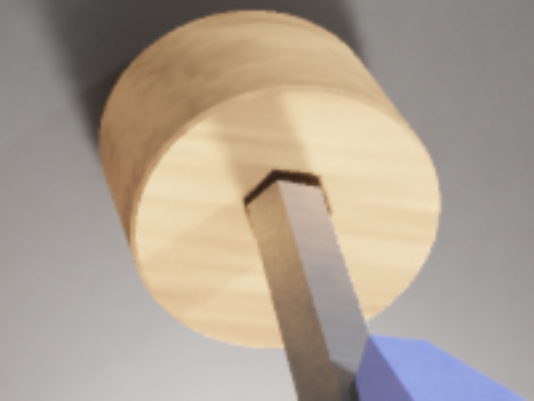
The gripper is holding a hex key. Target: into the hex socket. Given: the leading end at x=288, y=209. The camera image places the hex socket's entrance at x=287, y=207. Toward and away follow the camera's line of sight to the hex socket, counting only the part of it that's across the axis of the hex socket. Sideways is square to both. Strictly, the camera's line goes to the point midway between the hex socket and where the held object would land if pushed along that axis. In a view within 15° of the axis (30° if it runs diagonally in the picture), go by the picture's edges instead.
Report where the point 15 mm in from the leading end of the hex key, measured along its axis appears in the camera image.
x=320, y=317

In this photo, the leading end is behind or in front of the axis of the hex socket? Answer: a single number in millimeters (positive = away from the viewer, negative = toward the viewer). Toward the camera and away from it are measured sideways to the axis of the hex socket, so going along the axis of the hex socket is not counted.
-0.1

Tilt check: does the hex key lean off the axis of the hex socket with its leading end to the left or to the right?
Right

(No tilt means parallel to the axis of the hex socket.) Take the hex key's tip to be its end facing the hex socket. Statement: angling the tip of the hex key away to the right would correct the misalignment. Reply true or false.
false

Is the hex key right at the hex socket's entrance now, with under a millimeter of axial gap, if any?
Yes

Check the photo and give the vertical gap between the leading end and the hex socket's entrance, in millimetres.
0.6 mm

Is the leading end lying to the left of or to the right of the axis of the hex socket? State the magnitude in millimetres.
0.0 mm

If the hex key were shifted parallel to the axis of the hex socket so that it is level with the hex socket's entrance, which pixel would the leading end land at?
x=286, y=206
